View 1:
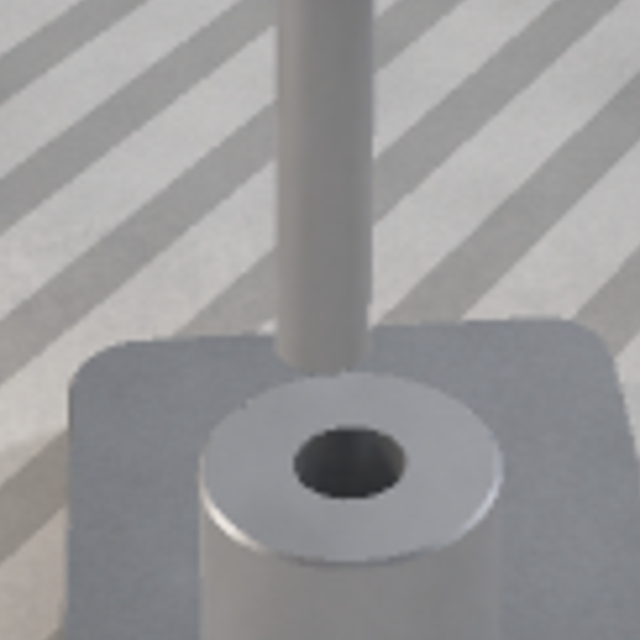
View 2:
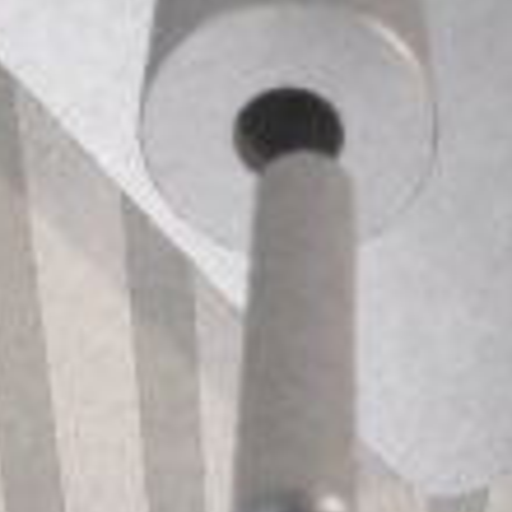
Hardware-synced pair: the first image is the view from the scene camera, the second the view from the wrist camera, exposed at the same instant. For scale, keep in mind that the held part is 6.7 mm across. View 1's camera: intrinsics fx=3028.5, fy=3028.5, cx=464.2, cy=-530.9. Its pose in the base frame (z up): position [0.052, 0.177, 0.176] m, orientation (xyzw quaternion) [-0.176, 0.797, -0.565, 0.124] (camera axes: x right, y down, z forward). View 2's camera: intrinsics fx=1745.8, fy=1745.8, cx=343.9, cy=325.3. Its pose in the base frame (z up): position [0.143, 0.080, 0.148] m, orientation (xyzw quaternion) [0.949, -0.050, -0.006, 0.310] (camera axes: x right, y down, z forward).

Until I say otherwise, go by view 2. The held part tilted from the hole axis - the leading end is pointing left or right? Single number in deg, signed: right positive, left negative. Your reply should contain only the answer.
1

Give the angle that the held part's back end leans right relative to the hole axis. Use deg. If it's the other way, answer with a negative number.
-1

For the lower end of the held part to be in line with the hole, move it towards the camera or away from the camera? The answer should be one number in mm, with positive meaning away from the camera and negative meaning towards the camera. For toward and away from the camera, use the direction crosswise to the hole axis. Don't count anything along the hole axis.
1.6

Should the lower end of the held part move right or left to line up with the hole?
left

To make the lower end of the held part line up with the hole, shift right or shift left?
left

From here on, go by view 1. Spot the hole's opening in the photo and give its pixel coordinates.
(350, 462)

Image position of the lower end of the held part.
(322, 352)

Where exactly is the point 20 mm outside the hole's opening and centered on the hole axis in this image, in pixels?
(347, 219)

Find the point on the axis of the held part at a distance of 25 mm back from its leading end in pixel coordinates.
(325, 35)

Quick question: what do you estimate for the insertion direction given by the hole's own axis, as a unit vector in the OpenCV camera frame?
[0.00, 0.94, 0.33]

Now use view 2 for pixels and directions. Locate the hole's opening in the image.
(288, 136)

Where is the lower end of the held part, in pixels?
(304, 189)

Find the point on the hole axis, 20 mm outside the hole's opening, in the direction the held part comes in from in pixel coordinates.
(286, 297)

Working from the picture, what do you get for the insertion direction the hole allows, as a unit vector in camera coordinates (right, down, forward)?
[-0.02, -0.59, 0.81]

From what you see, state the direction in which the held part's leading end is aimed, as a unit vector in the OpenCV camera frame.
[0.00, -0.60, 0.80]

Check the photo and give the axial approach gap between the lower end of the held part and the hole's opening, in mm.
9.7 mm

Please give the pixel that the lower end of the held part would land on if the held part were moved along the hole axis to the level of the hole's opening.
(304, 117)

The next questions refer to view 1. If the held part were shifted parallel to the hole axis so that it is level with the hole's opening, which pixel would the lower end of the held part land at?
(324, 469)

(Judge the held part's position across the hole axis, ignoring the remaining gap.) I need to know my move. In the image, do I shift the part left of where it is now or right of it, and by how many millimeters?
Right of it, 1.8 mm

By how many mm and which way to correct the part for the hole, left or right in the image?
1.8 mm right

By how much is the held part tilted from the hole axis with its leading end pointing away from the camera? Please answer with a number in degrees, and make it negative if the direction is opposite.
0
